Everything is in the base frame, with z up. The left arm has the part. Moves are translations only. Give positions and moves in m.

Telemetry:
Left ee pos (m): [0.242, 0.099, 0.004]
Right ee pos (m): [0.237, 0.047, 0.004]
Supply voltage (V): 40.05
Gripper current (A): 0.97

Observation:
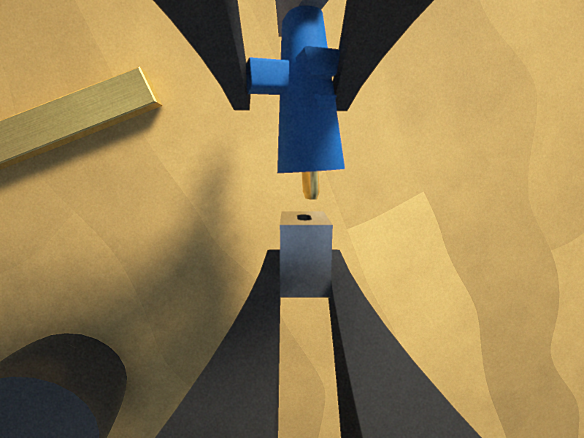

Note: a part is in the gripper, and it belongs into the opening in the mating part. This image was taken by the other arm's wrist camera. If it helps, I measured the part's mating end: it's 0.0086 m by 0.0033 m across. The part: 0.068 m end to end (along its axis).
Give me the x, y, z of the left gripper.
[0.242, 0.099, 0.004]
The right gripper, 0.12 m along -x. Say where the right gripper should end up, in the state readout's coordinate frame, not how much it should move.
[0.117, 0.047, 0.004]
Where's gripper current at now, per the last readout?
0.97 A
